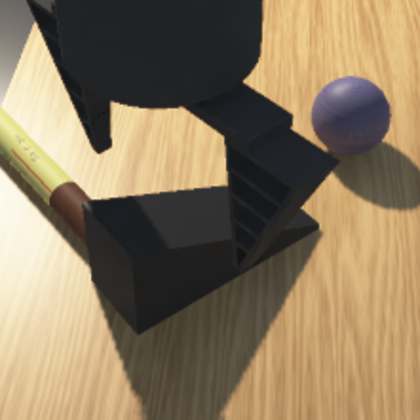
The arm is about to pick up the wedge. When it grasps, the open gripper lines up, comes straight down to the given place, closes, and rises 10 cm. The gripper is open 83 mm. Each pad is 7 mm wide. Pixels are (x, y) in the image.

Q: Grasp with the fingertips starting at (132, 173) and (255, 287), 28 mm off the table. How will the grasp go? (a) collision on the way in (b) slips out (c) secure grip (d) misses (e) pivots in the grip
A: c
